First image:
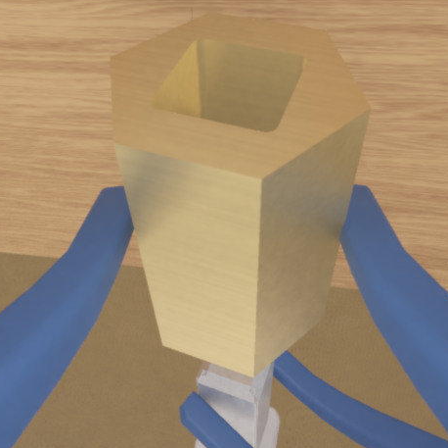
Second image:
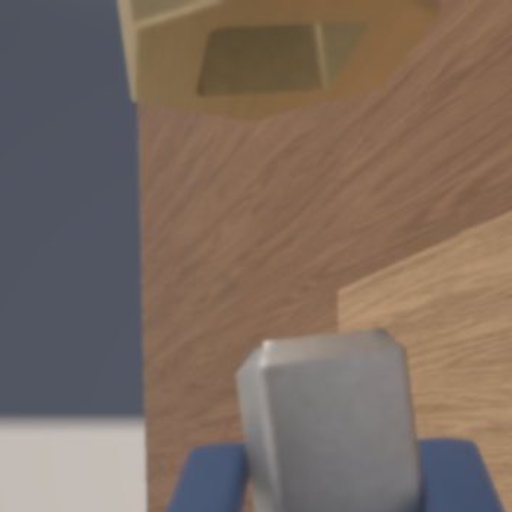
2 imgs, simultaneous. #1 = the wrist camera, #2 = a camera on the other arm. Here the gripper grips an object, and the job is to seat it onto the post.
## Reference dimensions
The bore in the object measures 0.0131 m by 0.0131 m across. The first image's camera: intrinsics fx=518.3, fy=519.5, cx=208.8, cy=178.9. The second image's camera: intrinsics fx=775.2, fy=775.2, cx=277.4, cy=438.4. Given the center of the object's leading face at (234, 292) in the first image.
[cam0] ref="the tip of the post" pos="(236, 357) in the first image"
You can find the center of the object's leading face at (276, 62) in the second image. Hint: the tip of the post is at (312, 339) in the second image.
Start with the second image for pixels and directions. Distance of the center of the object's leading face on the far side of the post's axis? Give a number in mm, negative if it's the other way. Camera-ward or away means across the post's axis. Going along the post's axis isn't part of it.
0.1
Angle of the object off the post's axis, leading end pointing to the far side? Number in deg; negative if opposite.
0
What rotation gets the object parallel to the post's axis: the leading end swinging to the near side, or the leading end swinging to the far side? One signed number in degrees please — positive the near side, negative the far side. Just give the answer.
0
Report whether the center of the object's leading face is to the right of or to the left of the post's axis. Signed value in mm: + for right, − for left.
0.0
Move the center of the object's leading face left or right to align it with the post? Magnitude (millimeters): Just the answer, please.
0.0 mm
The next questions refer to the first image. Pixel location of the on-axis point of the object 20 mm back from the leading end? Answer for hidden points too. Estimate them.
(233, 212)
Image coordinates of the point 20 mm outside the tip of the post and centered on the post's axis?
(235, 305)
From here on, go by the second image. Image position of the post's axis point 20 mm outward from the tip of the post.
(282, 108)
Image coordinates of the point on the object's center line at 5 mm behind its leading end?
(268, 2)
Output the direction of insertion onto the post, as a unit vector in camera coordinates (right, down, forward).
[0.13, 0.99, 0.06]
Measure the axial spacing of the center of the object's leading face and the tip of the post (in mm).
24.0
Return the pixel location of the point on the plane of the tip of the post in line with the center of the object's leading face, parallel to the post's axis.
(312, 339)
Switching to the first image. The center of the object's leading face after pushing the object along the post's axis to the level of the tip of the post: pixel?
(236, 357)
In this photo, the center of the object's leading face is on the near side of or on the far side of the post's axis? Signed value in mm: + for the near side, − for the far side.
-0.1
